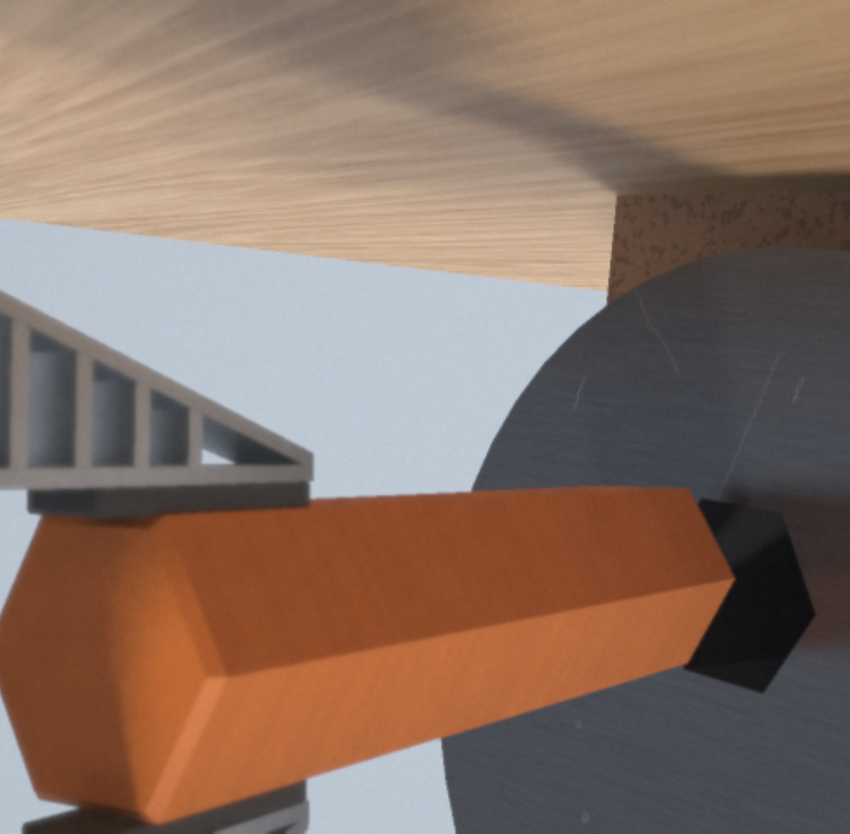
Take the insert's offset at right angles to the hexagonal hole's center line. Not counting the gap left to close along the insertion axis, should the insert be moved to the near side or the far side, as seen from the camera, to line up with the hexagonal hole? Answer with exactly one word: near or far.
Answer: near
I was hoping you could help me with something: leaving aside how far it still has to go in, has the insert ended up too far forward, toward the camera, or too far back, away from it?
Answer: back
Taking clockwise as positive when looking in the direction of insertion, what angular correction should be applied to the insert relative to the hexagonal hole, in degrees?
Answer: 6°
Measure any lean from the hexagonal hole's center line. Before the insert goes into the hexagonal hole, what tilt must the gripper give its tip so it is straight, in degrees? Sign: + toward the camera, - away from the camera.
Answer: +16°
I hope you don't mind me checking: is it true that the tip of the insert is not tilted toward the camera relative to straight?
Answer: Yes
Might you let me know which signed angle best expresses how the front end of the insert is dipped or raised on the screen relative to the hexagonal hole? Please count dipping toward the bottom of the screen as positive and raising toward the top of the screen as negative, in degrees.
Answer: -3°
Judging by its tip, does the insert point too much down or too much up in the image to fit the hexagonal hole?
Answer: up
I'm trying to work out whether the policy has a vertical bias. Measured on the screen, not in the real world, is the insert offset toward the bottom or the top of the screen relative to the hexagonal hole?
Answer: Top
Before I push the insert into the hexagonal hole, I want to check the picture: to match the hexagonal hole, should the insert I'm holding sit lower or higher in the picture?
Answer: lower
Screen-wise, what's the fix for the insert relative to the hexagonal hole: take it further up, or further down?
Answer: Take it further down on the screen.
